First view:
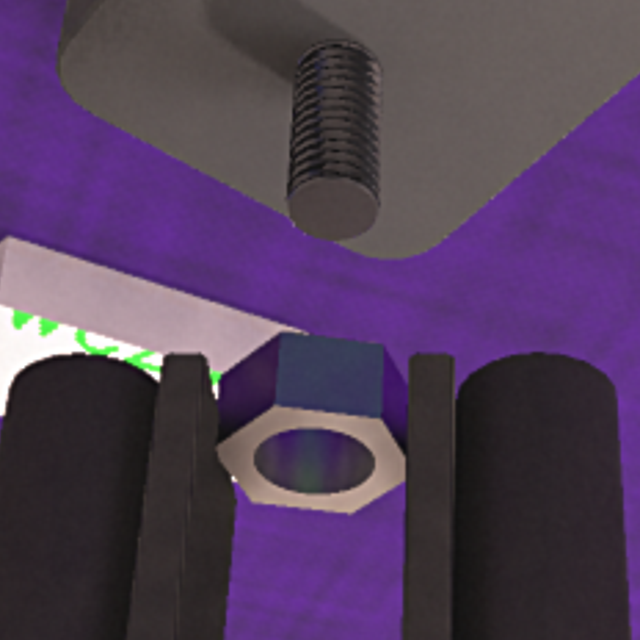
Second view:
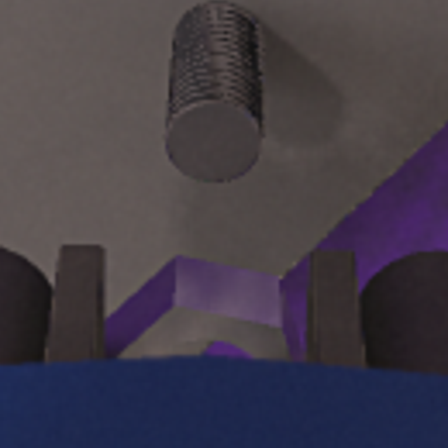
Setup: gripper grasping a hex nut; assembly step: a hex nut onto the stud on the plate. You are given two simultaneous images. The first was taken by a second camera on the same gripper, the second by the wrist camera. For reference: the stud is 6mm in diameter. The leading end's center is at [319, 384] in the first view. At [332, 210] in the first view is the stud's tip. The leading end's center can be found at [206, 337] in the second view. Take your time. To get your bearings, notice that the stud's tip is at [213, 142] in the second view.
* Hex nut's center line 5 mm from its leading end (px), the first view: [314, 460]
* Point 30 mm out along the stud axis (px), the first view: [313, 634]
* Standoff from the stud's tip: 15.7 mm
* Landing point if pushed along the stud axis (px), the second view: [213, 179]
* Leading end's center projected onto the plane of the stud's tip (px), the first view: [329, 181]

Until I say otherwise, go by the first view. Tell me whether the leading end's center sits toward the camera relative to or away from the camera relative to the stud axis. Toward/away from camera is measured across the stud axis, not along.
Toward

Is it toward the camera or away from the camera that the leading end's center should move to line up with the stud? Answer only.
Away

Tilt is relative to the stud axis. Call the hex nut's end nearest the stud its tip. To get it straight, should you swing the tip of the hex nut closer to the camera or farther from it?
farther

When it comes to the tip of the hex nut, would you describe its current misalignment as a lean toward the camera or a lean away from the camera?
Toward

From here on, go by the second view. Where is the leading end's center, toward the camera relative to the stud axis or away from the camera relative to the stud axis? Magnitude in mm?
Away, 2.6 mm
